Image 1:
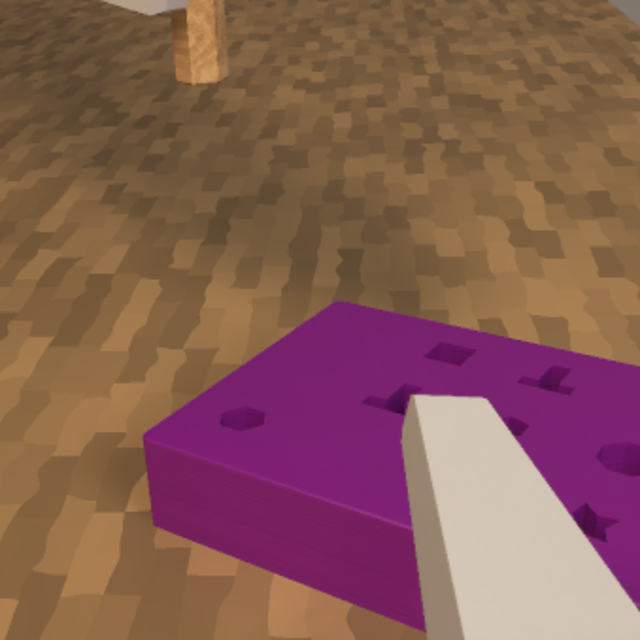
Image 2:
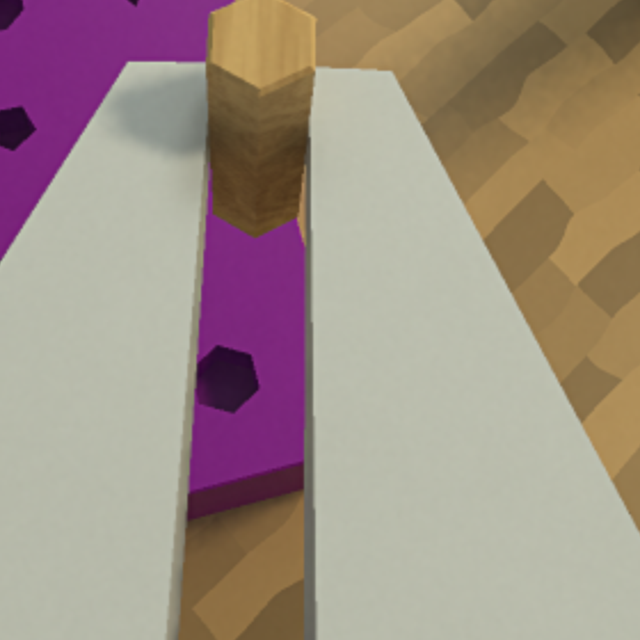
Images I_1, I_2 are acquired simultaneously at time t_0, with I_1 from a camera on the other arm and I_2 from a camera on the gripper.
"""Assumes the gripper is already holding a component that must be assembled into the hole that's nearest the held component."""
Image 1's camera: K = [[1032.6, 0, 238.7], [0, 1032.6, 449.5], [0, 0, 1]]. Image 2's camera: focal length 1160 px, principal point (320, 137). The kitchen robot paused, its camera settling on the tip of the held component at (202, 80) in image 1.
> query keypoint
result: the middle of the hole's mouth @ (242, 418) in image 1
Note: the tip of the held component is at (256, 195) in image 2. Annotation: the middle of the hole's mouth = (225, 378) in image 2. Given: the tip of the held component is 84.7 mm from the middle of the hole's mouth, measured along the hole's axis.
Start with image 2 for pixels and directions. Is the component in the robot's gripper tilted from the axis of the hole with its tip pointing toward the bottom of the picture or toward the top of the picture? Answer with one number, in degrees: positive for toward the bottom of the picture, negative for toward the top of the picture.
0
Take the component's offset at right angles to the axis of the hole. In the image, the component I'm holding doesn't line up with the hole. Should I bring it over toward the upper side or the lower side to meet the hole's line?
upper
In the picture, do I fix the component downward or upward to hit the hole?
Fix it upward in the picture.
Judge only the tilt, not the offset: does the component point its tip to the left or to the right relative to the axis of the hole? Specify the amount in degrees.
0°
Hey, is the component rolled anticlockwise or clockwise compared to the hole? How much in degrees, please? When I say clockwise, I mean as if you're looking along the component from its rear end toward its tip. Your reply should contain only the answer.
Clockwise, 16°
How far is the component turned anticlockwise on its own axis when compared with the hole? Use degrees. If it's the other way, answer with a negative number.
-16
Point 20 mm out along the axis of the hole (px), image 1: (238, 348)
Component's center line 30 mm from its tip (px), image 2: (260, 63)
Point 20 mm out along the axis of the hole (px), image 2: (224, 347)
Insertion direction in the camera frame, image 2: [-0.06, 0.45, 0.89]
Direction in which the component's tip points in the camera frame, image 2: [-0.06, 0.45, 0.89]
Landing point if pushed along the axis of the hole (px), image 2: (250, 384)
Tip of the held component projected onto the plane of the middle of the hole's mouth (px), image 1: (226, 423)
